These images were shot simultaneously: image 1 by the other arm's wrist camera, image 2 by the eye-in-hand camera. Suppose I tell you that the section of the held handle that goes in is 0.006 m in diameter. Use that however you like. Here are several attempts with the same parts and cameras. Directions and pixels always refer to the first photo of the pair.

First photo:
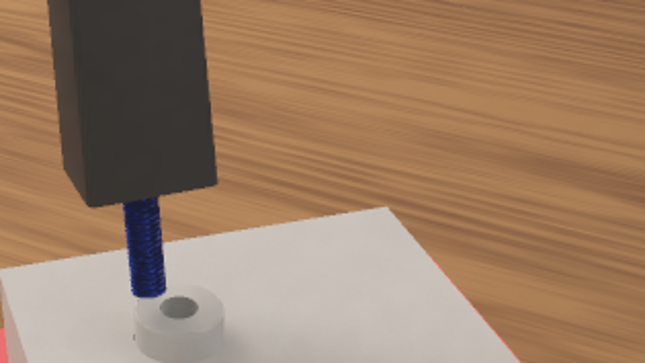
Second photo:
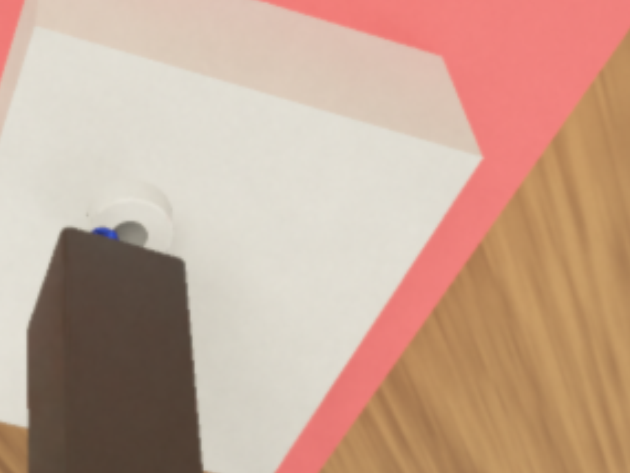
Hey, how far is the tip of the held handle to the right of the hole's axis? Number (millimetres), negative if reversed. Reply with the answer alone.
-5.0
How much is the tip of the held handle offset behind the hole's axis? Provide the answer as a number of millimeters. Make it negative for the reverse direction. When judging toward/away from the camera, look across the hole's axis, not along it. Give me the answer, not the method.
-1.2
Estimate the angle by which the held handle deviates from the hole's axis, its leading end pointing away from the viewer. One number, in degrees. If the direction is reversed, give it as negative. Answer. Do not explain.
-9
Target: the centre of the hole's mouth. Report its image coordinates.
[179, 307]
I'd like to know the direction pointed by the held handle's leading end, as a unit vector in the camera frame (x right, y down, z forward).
[0.09, 0.86, 0.51]

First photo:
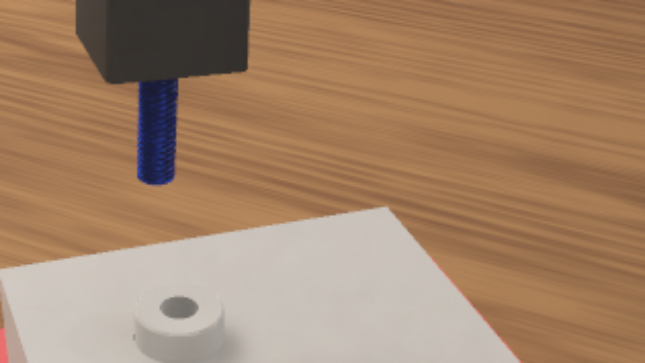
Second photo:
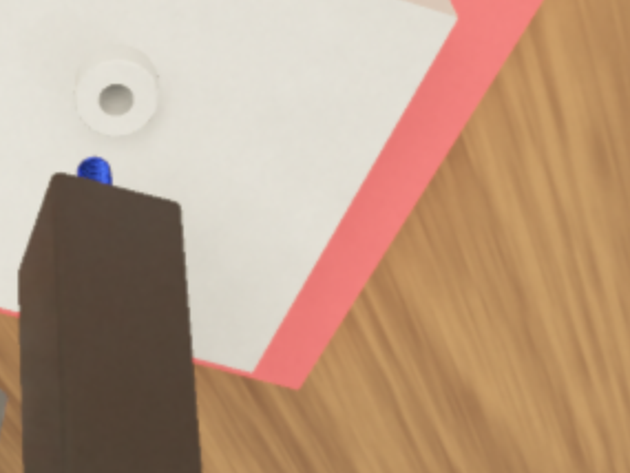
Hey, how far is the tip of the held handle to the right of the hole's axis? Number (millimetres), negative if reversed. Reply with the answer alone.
-3.7
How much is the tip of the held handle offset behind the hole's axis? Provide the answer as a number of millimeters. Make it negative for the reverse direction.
-1.2
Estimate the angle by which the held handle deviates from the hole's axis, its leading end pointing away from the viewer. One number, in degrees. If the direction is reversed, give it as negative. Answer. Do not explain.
-1
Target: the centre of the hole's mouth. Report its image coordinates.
[179, 307]
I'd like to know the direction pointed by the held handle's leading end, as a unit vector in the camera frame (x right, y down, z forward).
[-0.02, 0.78, 0.62]

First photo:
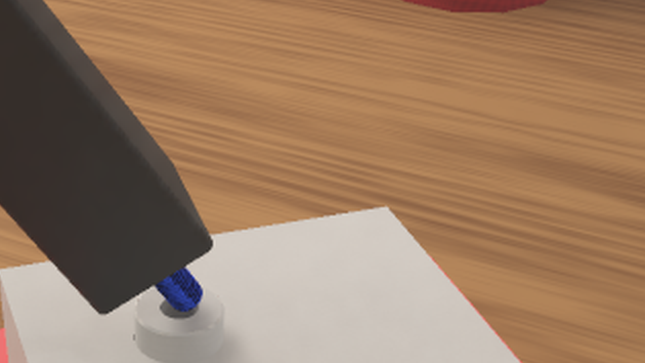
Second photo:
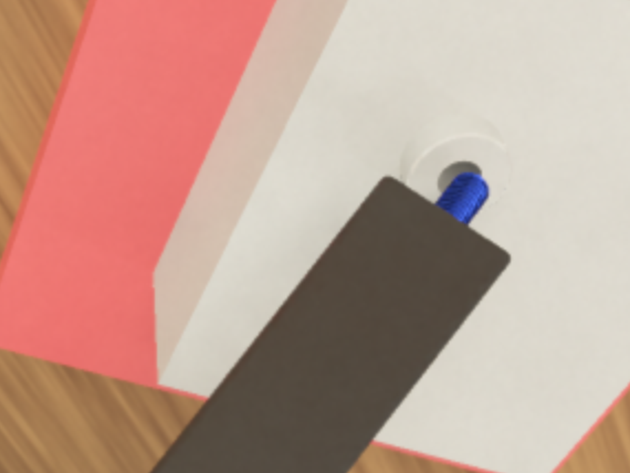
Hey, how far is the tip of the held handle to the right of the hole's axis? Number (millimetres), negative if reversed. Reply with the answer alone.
1.3
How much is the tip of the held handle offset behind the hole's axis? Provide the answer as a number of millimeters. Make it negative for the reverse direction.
0.4
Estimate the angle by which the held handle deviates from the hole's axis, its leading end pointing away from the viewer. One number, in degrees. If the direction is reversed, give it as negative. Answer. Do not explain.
25
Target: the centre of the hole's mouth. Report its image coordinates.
[179, 307]
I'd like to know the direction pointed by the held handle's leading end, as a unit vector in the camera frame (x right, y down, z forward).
[0.42, 0.40, 0.81]

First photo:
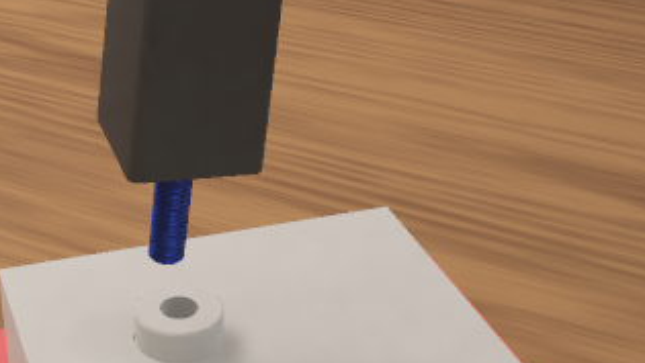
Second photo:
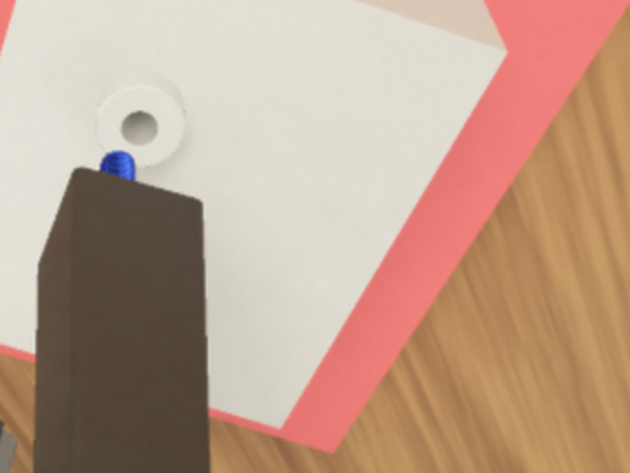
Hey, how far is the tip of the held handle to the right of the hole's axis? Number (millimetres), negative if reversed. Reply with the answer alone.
-2.2
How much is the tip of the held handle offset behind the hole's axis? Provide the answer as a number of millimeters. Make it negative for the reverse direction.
-2.2
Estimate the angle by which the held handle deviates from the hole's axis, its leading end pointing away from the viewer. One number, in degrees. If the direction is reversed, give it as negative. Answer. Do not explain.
2
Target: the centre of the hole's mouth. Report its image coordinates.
[179, 307]
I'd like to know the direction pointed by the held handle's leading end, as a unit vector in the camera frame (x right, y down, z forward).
[-0.08, 0.75, 0.66]

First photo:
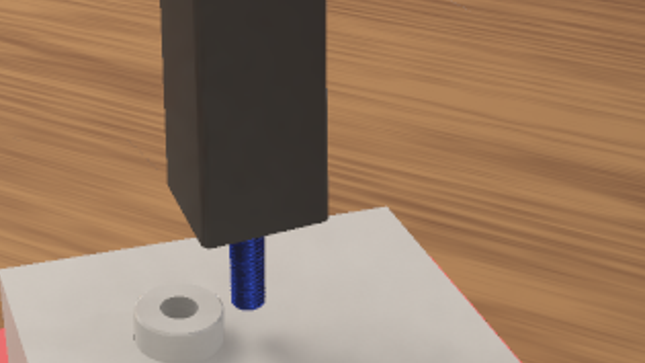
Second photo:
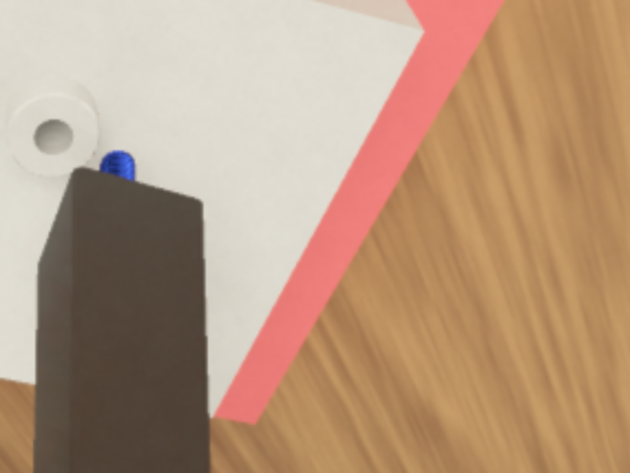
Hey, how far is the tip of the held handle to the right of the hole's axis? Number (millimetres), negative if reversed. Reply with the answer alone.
11.6
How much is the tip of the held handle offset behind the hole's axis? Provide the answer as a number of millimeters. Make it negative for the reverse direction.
2.0
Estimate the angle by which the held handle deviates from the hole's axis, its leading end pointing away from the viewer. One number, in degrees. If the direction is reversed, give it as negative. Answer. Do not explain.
3
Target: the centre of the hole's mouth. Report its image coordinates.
[179, 307]
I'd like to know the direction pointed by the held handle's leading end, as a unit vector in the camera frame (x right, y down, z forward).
[0.08, 0.73, 0.68]
